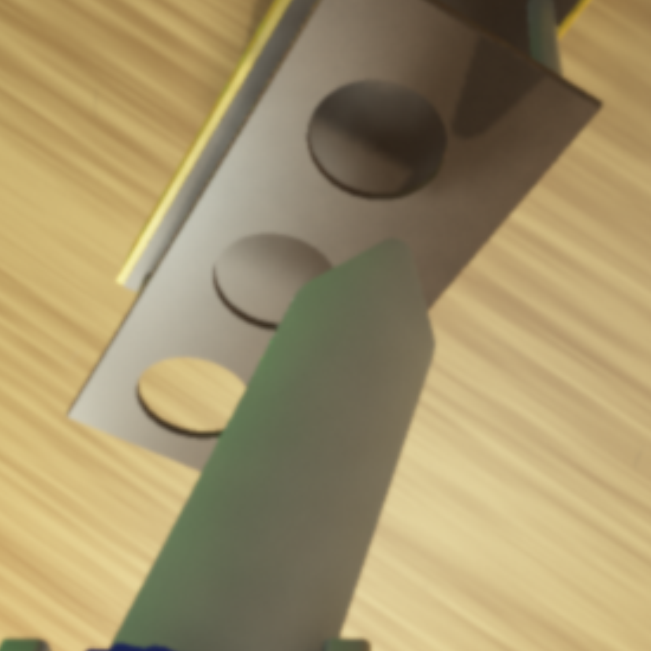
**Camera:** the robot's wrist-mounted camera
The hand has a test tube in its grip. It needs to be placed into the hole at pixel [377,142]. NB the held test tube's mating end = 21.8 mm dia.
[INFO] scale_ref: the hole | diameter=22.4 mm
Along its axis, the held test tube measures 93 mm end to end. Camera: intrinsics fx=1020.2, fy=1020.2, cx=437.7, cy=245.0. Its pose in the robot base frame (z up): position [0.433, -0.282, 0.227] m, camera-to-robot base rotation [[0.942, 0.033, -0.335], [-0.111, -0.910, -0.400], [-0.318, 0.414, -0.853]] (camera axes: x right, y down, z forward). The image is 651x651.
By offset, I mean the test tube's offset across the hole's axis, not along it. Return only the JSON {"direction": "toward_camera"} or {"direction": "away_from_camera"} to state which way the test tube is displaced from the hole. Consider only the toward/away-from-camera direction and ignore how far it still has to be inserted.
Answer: {"direction": "away_from_camera"}
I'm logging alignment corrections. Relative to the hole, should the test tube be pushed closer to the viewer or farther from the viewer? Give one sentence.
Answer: It should be pushed closer to the viewer.
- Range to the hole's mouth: 16.3 cm
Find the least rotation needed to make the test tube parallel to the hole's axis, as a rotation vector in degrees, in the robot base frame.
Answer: [2, 10, 2]
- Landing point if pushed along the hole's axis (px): (399, 213)
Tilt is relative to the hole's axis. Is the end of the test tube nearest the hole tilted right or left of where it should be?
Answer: right
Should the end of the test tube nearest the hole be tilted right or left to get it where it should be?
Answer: left
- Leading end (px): (395, 252)
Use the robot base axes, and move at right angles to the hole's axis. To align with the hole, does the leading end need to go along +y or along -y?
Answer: +y
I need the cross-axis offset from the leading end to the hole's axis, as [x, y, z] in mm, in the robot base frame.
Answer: [-0.8, 13.6, 3.5]
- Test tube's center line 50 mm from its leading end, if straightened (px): (367, 506)
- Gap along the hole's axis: 10.7 mm
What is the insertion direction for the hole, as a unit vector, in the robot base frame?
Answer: [-0.26, 0.23, -0.94]
